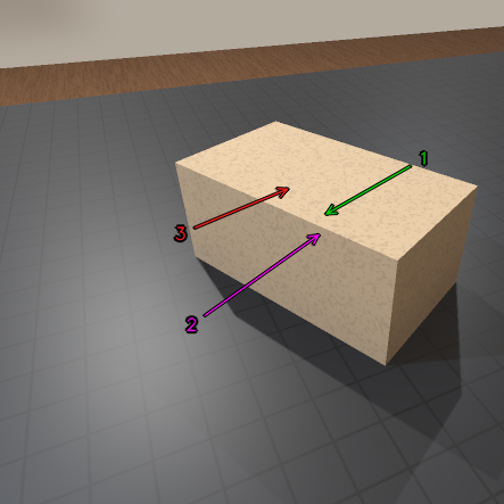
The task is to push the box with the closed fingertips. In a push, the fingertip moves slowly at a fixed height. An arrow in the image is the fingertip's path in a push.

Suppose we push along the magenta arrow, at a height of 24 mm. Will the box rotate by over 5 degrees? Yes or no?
No
